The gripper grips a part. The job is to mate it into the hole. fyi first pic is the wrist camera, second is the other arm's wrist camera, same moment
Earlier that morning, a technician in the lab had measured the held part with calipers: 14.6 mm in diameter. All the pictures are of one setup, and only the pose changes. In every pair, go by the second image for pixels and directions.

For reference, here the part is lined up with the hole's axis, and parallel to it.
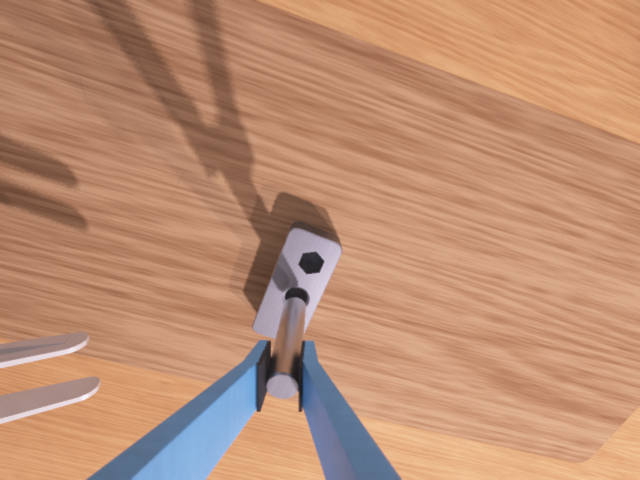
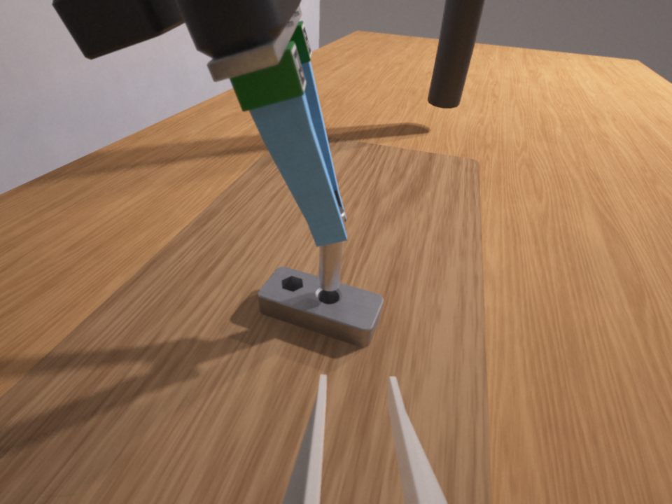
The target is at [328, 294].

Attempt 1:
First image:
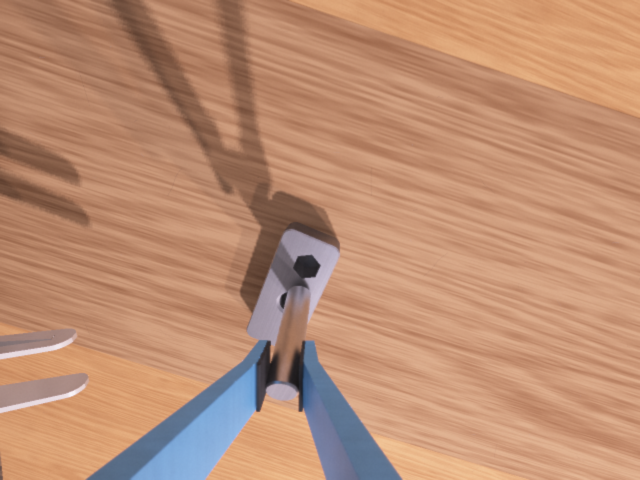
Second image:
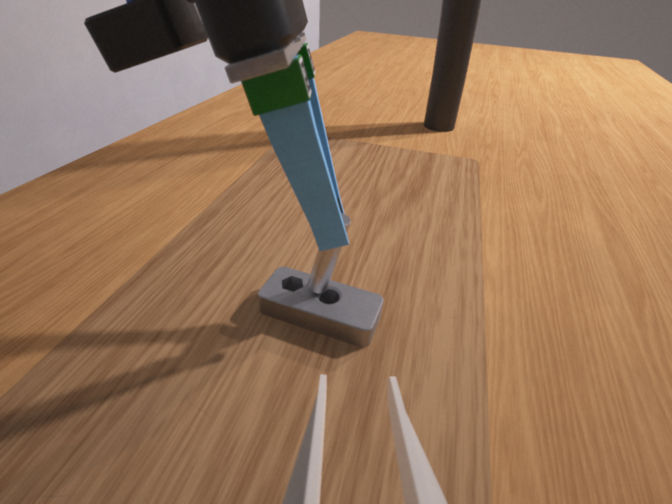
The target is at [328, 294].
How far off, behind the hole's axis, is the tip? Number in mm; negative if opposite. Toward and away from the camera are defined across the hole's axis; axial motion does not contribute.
+5.9
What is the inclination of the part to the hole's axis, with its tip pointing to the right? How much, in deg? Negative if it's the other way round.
-13
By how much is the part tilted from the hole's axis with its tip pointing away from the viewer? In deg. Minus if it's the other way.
-1
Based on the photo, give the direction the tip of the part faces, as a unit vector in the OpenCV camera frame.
[-0.27, 0.77, 0.57]
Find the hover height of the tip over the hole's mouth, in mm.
1.6

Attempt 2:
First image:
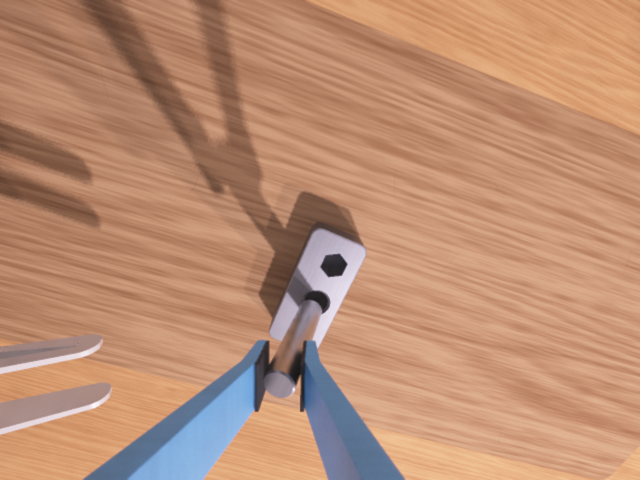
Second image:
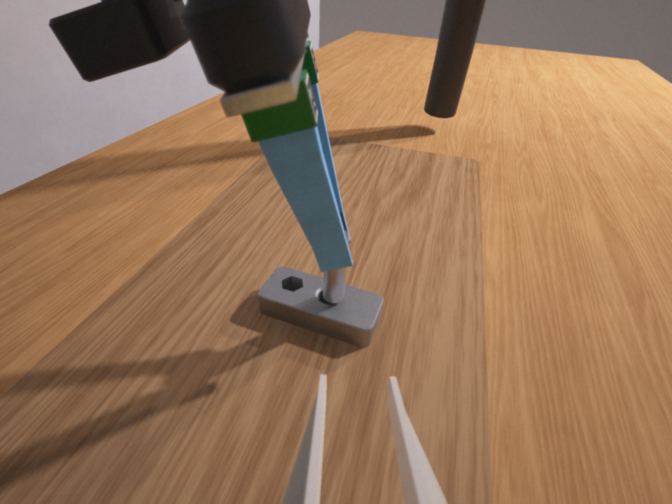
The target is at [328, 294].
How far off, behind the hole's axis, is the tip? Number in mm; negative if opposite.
-3.0
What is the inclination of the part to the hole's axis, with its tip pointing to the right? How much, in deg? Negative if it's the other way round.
0
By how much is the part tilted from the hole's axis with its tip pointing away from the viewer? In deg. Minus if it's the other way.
+12
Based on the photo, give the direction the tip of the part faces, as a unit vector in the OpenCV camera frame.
[-0.04, 0.65, 0.76]
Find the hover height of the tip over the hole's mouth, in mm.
3.1

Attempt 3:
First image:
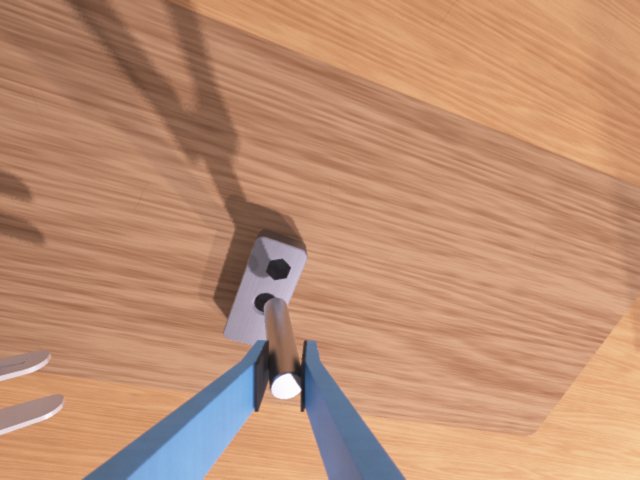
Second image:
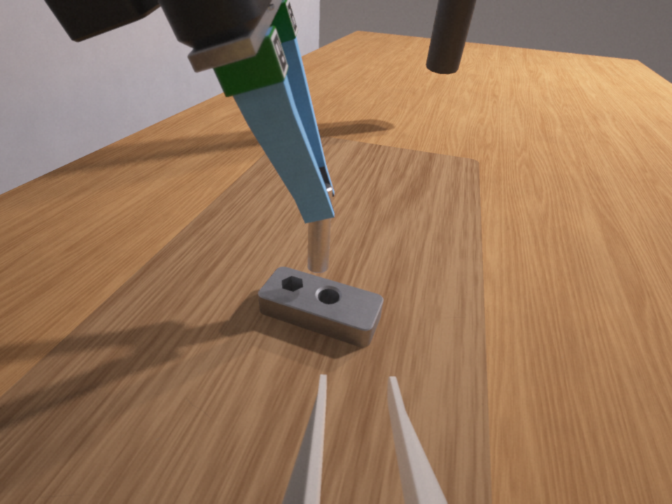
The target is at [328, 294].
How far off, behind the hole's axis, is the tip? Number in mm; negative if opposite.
+8.6
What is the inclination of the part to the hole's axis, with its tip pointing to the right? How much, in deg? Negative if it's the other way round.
0
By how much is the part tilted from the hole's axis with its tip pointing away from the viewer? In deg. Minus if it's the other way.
-9
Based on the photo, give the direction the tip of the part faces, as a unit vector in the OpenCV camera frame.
[-0.05, 0.87, 0.48]
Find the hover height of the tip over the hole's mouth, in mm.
16.7

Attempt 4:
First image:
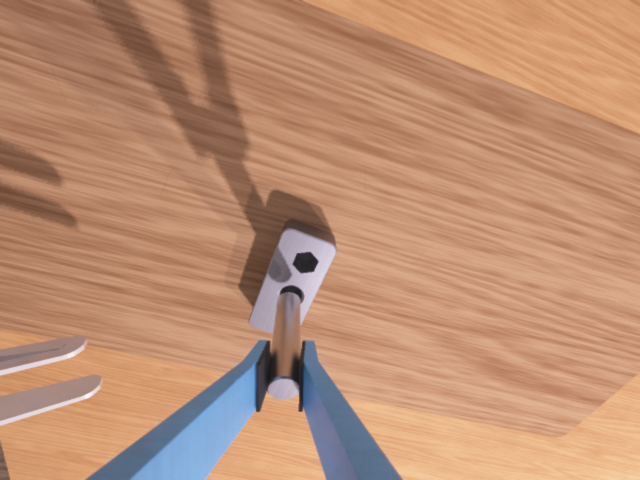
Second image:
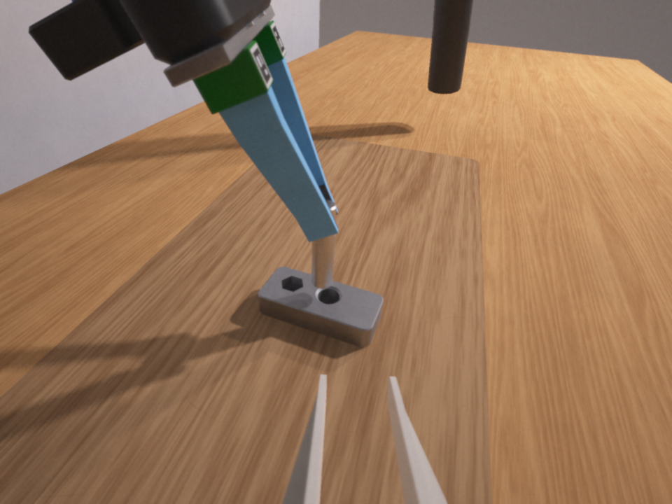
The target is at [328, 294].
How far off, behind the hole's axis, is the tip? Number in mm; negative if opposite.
0.0
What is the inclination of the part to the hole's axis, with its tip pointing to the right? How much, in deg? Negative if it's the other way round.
0
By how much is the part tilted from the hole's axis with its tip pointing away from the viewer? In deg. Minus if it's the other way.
-4
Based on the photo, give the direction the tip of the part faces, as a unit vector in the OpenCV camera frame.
[-0.04, 0.83, 0.55]
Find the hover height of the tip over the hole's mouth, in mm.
11.2
